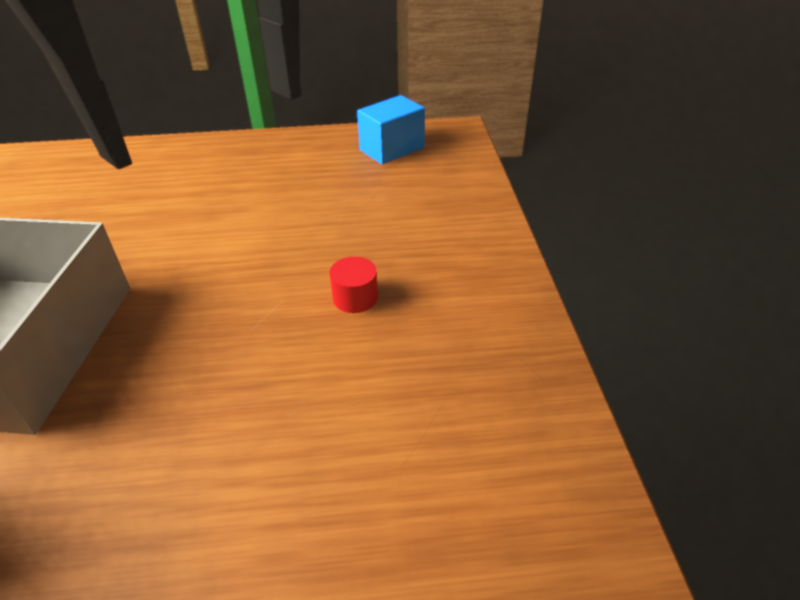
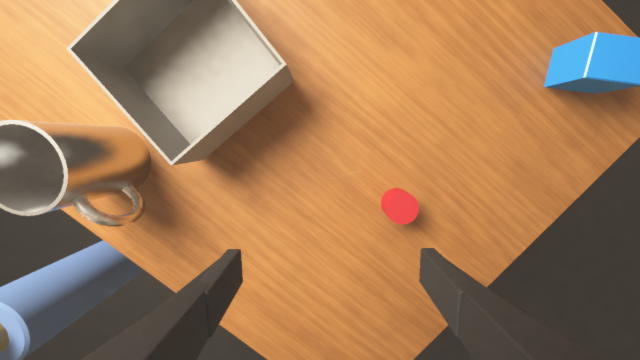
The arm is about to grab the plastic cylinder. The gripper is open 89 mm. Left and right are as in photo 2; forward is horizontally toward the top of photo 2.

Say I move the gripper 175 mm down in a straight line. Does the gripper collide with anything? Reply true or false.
true
